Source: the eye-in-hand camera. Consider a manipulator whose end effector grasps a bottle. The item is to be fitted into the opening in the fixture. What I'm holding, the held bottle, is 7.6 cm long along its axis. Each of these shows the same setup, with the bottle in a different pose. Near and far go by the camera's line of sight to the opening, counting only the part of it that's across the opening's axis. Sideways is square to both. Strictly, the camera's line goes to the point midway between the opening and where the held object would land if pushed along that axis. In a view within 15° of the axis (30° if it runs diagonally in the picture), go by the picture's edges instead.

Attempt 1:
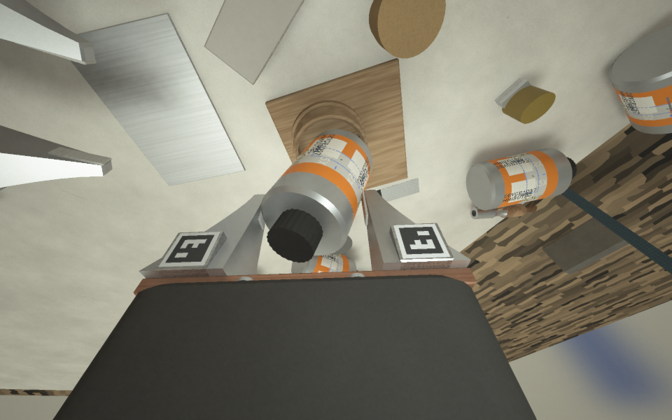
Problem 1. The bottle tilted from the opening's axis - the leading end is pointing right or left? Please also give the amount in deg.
22.6 deg right

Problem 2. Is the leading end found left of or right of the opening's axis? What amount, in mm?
5.4 mm right

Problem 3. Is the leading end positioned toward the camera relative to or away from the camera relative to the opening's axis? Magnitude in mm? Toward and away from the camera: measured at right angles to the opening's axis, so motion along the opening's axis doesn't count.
1.4 mm toward
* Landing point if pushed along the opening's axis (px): x=338, y=150

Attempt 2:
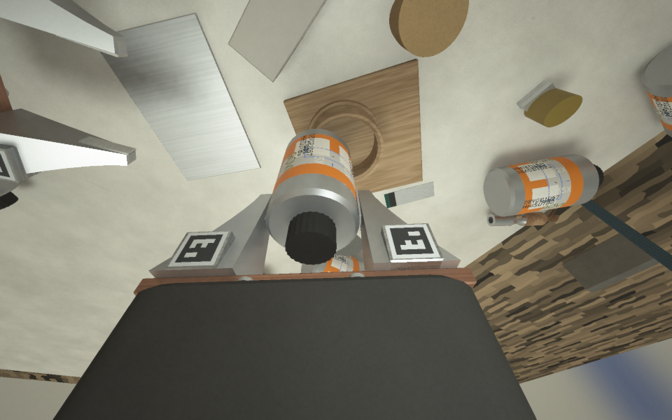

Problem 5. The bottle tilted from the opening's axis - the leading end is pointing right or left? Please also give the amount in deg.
1.4 deg right

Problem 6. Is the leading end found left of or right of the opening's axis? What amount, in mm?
19.2 mm left

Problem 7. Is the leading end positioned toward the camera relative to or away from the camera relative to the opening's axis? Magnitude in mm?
2.3 mm toward
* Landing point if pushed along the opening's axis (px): x=318, y=151

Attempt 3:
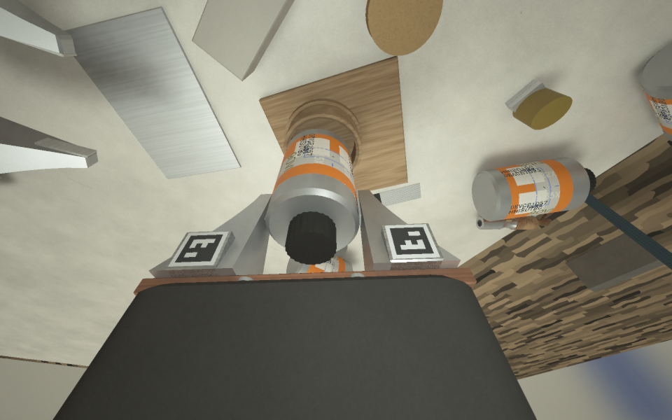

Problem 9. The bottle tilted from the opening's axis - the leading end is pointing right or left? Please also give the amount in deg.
0.0 deg

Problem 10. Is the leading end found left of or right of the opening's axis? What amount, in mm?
2.8 mm left

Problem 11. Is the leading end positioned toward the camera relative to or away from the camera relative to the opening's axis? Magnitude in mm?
0.5 mm away
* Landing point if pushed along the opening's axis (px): x=318, y=154

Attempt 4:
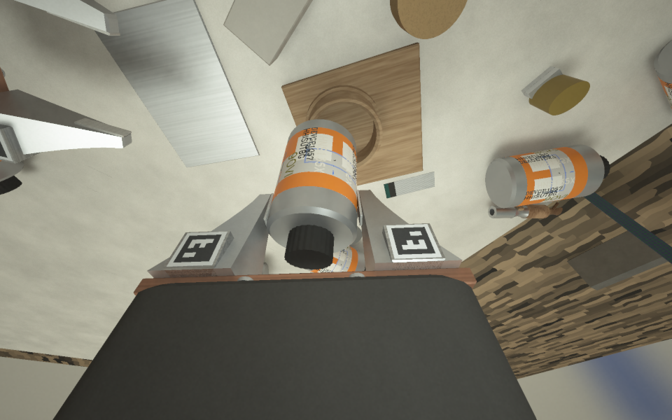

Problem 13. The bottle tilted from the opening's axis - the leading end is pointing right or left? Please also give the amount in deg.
3.6 deg right

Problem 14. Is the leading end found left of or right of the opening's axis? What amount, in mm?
14.6 mm left

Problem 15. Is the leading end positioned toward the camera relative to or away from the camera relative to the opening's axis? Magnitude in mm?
2.9 mm toward
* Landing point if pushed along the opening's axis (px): x=322, y=135

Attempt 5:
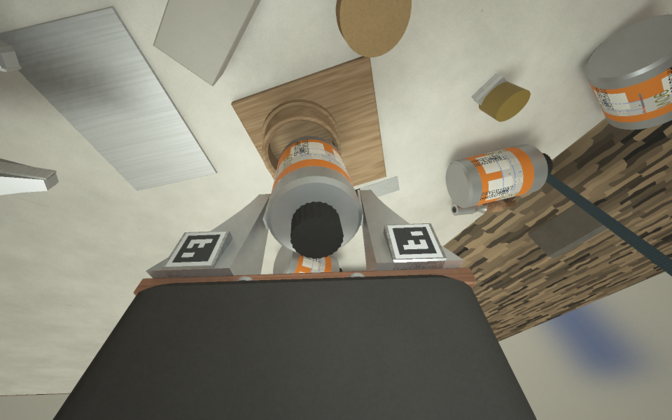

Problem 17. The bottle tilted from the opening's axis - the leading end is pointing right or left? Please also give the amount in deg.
0.8 deg right

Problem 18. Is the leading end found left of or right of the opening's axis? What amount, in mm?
4.9 mm right

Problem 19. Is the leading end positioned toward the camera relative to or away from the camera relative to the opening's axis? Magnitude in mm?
5.1 mm away
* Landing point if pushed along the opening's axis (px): x=310, y=161

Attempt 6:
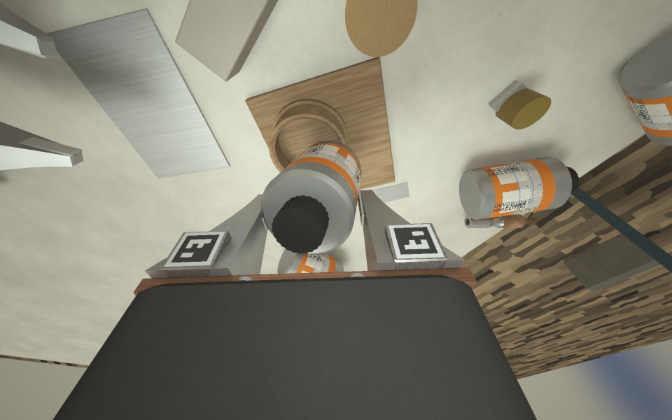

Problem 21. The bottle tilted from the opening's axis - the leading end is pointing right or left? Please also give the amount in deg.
11.0 deg right

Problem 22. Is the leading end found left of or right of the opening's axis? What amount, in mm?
16.3 mm right

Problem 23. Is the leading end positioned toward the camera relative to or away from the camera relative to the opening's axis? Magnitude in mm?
6.6 mm away
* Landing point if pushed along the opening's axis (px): x=330, y=163

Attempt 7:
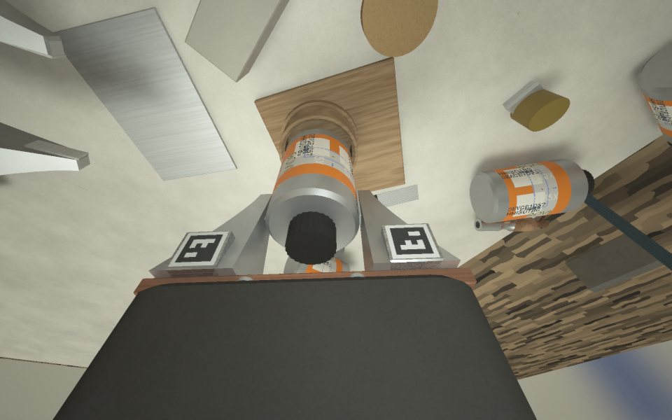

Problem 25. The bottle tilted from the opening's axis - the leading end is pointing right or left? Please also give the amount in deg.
0.0 deg

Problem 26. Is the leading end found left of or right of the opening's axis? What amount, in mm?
0.0 mm

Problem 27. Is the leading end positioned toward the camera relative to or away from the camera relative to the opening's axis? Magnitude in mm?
0.0 mm
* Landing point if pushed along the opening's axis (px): x=318, y=155

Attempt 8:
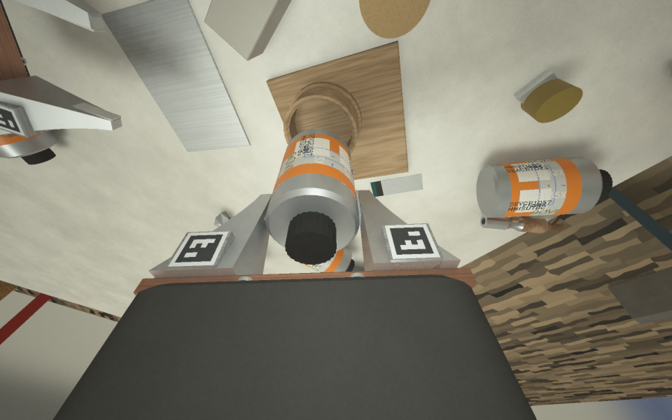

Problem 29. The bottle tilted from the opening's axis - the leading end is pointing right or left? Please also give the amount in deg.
7.3 deg left

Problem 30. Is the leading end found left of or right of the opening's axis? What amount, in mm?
5.0 mm right

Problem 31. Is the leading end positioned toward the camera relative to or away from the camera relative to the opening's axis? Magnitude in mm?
4.7 mm away
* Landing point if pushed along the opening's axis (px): x=324, y=143
